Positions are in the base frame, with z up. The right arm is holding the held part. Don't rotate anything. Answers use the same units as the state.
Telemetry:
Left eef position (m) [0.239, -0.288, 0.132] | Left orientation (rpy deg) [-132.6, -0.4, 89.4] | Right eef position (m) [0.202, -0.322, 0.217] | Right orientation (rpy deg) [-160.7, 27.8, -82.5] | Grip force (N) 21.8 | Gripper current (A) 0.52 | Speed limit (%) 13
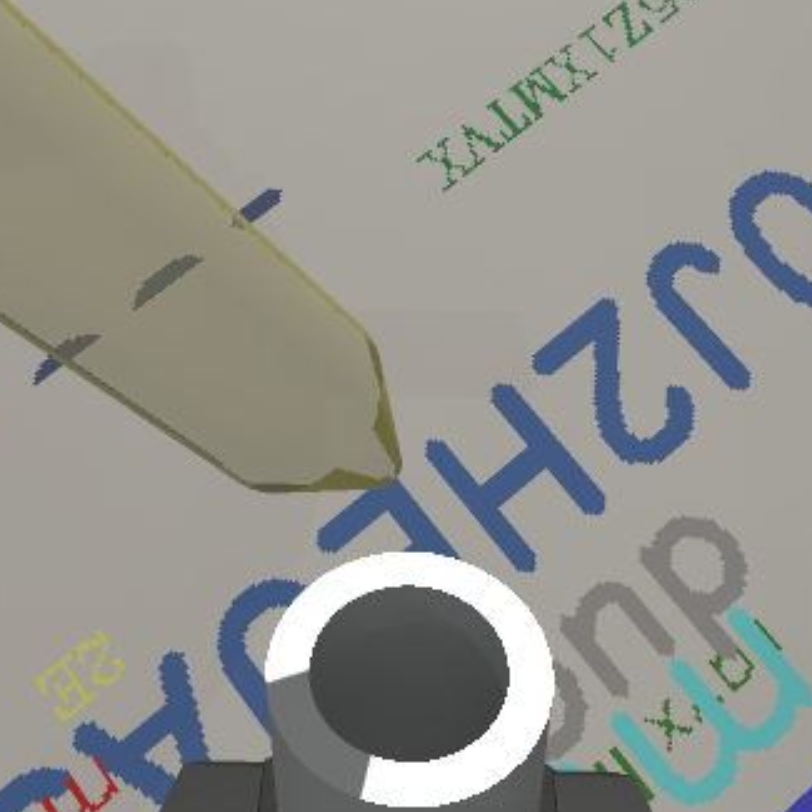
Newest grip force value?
21.8 N

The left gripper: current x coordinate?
0.239 m
